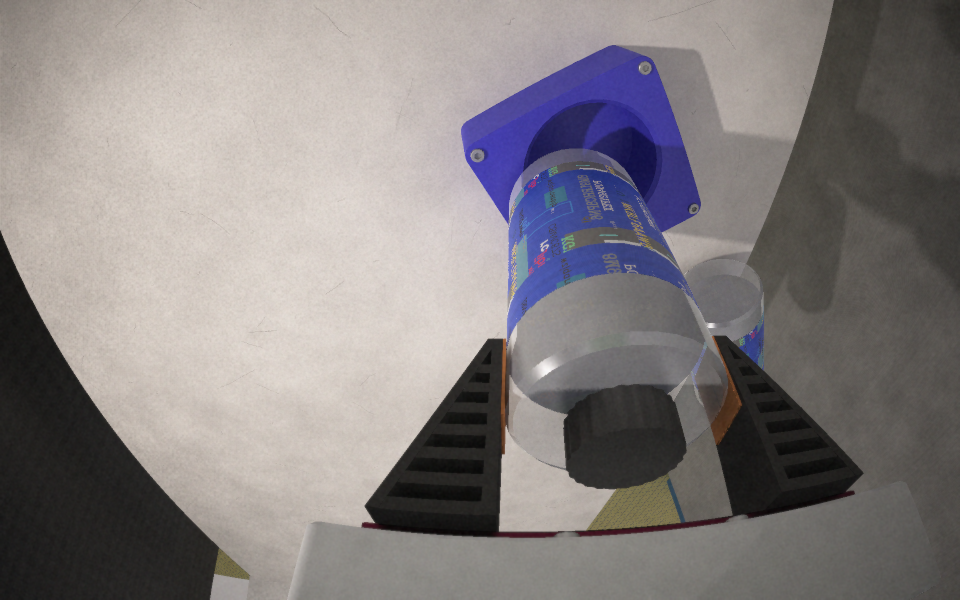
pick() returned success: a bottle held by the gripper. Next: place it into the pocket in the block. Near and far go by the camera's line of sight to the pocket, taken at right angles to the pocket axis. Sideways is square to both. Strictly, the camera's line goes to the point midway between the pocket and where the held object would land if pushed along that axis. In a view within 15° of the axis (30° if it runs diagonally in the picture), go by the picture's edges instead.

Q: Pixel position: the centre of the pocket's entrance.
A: (595, 170)
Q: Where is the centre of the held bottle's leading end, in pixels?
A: (573, 207)
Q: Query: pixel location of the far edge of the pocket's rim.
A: (625, 218)
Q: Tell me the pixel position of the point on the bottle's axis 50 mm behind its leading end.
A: (589, 272)
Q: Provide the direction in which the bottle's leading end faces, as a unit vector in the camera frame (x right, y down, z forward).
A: [0.06, -0.63, 0.78]
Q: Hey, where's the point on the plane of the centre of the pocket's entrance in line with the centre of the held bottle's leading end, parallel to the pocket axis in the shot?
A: (570, 201)
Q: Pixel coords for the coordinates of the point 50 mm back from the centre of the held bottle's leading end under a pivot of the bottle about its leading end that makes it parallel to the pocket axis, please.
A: (609, 271)
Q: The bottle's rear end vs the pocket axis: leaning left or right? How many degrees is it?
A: Left, 7°
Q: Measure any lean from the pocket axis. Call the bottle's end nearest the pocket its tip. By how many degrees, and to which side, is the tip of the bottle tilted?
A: 7° to the right
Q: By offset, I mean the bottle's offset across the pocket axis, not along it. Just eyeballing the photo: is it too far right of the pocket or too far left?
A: It's too far left.
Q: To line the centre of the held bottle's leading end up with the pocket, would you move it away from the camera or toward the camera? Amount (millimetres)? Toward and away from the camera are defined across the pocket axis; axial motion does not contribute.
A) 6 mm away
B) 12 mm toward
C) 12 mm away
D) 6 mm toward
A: D
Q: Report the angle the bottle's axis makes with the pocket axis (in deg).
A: 9°
